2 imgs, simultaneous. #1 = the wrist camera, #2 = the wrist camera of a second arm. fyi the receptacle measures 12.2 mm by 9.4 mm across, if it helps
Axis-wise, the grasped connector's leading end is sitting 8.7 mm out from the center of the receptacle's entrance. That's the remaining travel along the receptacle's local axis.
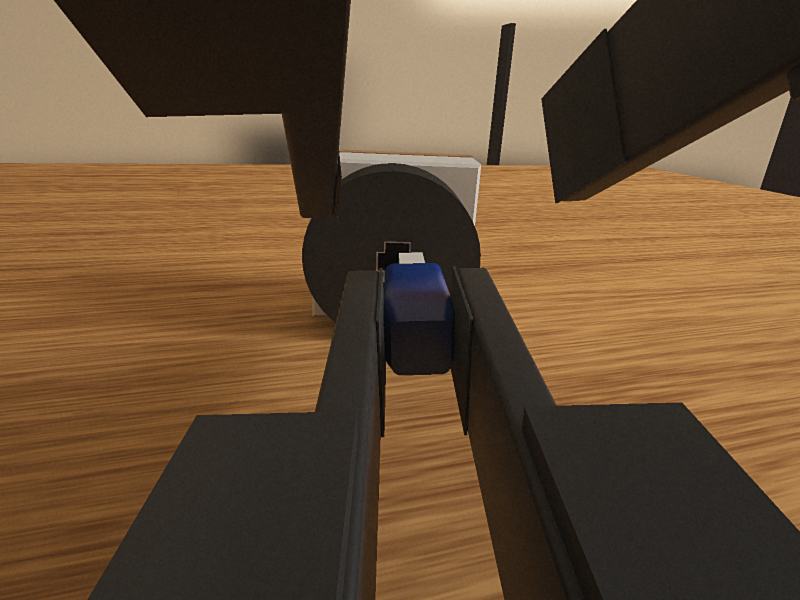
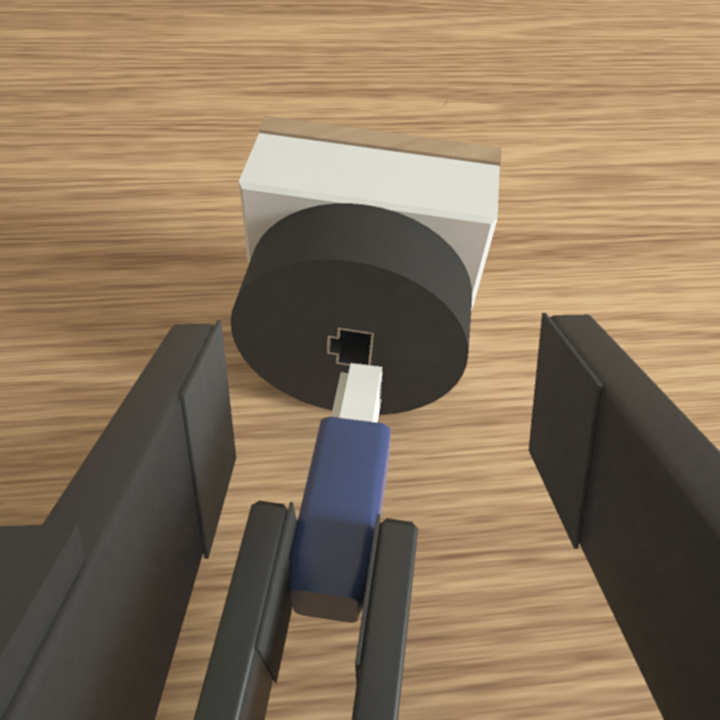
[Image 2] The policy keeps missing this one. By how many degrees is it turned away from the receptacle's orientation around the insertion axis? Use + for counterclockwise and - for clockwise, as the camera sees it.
3°
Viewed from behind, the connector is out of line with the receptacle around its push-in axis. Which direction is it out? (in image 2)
Counterclockwise
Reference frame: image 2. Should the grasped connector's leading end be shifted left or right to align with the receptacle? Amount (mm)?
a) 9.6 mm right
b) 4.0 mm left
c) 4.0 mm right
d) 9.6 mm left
b
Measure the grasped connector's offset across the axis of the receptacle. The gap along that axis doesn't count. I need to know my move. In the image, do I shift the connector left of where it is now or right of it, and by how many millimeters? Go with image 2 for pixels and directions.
Left of it, 4.0 mm
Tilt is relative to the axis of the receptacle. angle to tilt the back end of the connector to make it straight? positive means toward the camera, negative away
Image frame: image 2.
-3°
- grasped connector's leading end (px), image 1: [410, 272]
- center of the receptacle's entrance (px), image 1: [396, 262]
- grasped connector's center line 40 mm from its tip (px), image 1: [418, 327]
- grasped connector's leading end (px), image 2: [366, 381]
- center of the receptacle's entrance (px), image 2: [354, 348]
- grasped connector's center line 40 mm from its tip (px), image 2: [334, 553]
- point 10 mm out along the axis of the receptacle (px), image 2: [347, 384]
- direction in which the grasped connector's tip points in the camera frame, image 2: [0.15, -0.74, 0.65]
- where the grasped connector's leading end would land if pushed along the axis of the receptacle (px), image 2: [371, 350]
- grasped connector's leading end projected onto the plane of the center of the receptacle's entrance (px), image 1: [409, 262]
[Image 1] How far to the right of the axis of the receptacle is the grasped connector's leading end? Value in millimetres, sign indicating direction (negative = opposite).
4.0
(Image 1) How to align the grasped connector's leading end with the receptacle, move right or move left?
left
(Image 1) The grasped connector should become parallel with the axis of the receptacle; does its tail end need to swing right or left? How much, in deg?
0 deg
